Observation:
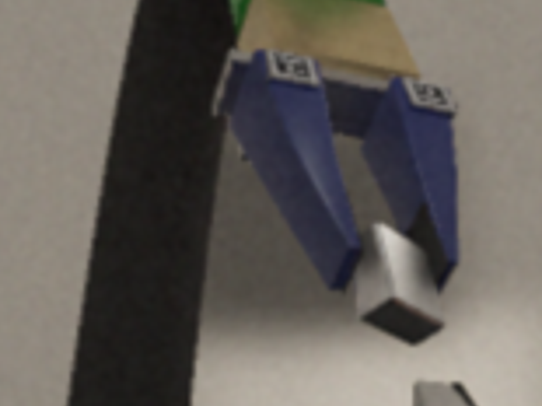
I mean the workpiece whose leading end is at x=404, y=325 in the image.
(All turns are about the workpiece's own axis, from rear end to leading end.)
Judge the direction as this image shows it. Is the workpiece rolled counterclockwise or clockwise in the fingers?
clockwise
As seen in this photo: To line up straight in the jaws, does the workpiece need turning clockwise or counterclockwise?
counterclockwise
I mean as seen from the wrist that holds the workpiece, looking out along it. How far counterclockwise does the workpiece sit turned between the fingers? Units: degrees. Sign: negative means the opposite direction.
+25
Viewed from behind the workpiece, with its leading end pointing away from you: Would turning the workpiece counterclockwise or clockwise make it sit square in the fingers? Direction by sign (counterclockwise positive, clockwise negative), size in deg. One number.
-25
